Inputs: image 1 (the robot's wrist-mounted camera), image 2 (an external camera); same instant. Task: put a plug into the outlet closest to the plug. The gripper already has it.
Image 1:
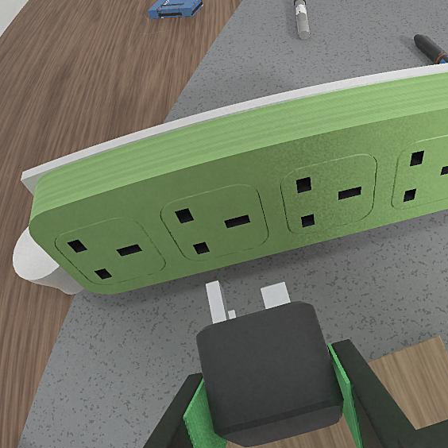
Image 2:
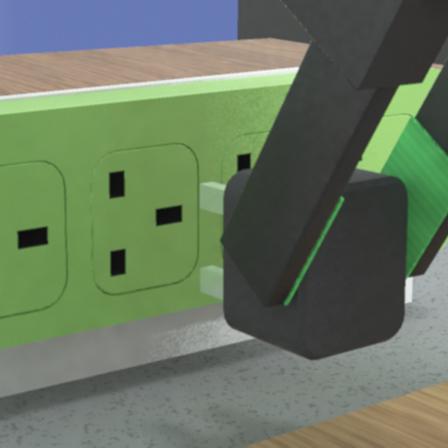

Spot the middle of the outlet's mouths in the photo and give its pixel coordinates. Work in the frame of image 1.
(217, 226)
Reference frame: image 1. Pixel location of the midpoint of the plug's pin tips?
(250, 292)
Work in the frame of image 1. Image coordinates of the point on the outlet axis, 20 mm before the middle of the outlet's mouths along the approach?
(225, 272)
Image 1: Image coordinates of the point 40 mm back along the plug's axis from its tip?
(281, 411)
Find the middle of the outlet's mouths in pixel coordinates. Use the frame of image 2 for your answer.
(146, 219)
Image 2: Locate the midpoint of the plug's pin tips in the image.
(234, 231)
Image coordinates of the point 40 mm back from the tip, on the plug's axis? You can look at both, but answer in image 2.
(340, 263)
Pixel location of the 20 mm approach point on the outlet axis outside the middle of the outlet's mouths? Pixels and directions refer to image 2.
(187, 233)
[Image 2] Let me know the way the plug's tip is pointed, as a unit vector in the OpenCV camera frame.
[-0.56, -0.16, 0.82]
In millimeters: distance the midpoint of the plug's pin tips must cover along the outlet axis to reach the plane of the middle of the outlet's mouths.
30.8 mm
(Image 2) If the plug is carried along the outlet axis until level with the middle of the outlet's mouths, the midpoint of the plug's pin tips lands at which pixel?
(168, 208)
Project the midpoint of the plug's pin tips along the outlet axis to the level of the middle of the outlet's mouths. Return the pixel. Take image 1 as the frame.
(235, 218)
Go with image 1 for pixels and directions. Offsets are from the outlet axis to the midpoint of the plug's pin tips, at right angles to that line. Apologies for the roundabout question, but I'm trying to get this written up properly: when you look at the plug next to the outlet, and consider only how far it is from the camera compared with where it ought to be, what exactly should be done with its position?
Move it farther from the camera
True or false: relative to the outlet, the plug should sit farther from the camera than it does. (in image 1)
True
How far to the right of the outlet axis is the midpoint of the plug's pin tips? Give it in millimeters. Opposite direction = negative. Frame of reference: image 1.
6.9
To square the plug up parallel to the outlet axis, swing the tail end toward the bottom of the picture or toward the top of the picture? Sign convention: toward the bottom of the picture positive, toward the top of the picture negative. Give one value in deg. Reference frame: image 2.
1
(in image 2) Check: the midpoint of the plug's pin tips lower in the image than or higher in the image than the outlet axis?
higher
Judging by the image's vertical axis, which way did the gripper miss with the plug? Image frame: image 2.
Up
